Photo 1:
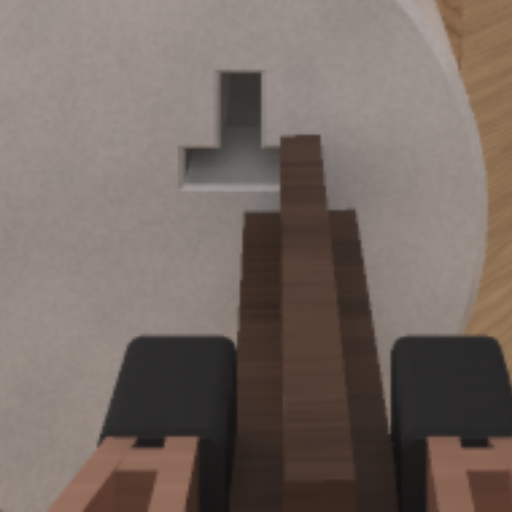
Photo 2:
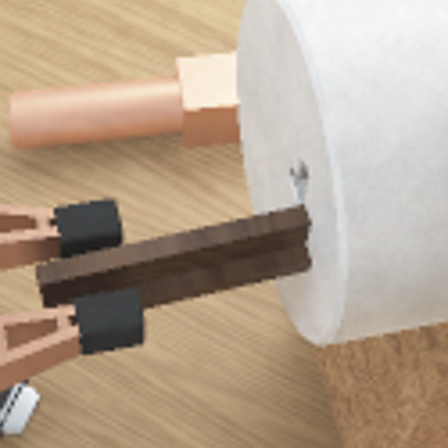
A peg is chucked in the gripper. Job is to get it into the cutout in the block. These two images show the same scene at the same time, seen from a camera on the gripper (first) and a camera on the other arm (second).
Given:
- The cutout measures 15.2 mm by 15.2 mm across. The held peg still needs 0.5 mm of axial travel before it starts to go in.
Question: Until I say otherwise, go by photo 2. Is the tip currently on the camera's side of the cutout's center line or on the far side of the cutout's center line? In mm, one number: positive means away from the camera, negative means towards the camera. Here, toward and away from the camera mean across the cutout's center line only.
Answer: 2.7
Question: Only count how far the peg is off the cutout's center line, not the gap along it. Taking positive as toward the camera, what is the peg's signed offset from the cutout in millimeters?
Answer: -2.7 mm
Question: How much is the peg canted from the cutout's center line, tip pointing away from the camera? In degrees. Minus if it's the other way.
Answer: 1
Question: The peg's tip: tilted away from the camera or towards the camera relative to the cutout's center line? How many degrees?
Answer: 1° away
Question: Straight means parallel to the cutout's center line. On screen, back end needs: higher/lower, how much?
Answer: Higher, 2°
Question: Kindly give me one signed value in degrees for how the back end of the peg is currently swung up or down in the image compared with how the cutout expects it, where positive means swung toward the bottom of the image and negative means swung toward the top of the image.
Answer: +2°
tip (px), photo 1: (300, 190)
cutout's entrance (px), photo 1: (240, 130)
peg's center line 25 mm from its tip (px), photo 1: (305, 291)
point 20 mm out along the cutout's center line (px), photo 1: (227, 199)
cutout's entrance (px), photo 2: (300, 184)
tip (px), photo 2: (304, 229)
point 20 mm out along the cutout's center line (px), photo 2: (220, 199)
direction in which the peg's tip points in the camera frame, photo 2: [0.97, -0.23, 0.12]
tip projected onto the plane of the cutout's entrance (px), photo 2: (305, 229)
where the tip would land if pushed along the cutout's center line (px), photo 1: (300, 188)
